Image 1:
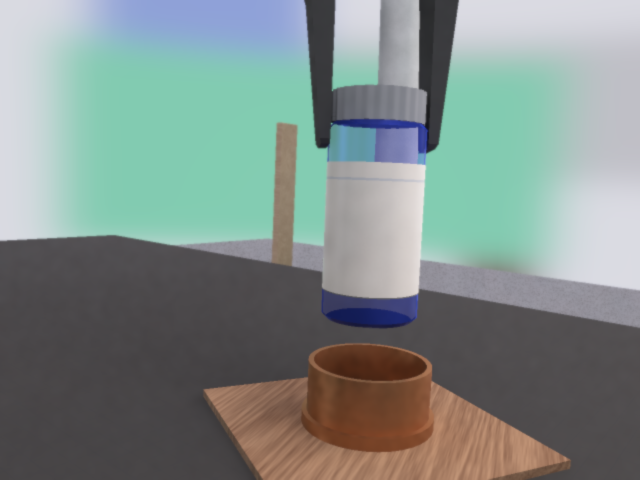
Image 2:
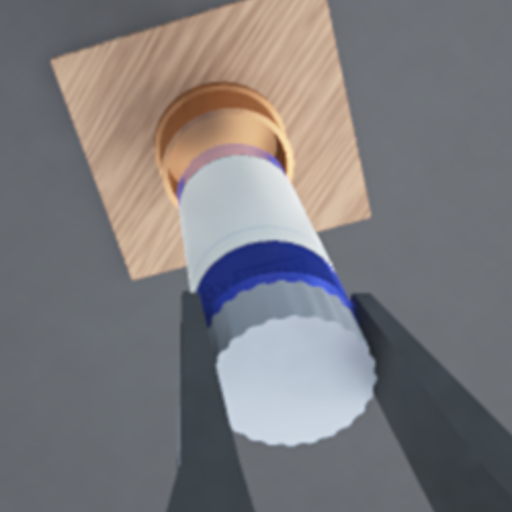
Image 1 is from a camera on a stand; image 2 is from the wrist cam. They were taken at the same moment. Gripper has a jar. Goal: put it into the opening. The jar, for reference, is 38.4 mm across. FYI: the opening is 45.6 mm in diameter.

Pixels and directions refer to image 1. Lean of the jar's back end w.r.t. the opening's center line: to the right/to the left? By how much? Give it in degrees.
Left, 0.4°

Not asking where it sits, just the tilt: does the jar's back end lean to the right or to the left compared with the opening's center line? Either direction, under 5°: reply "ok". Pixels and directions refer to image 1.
ok

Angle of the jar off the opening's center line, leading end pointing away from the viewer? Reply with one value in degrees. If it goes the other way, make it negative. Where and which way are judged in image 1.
-0.1

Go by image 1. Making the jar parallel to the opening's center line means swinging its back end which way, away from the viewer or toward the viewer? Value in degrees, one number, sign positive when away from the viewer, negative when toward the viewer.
-0.1

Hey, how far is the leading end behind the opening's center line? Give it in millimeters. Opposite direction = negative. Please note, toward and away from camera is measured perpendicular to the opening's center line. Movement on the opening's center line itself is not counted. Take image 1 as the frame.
0.4
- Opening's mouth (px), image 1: (369, 361)
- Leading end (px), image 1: (368, 317)
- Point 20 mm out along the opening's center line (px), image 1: (372, 312)
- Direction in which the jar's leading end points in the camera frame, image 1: [-0.04, 0.99, 0.10]
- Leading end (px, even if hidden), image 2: (231, 190)
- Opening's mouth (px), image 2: (227, 169)
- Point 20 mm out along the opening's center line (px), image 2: (236, 195)
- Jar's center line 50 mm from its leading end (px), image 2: (258, 276)
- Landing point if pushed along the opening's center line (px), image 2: (224, 167)
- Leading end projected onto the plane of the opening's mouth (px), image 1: (366, 360)
